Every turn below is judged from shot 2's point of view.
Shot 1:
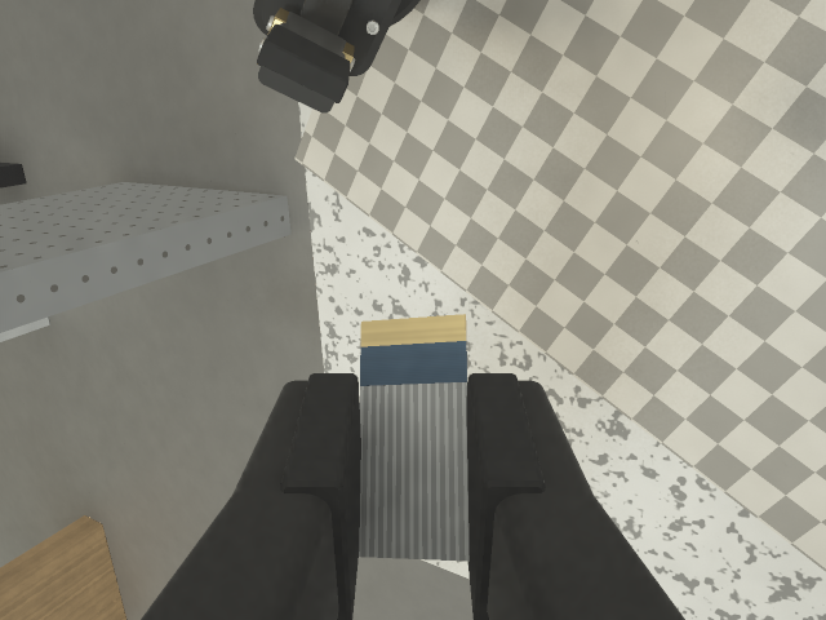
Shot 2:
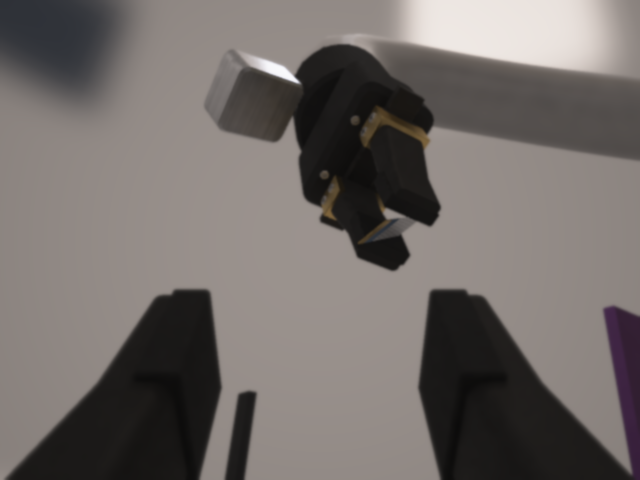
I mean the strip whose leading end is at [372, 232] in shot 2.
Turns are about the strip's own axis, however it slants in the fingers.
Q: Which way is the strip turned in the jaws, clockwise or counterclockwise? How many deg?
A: clockwise, 17 degrees

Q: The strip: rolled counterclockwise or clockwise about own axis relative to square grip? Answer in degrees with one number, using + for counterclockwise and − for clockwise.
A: -17

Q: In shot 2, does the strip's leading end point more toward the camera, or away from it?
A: toward
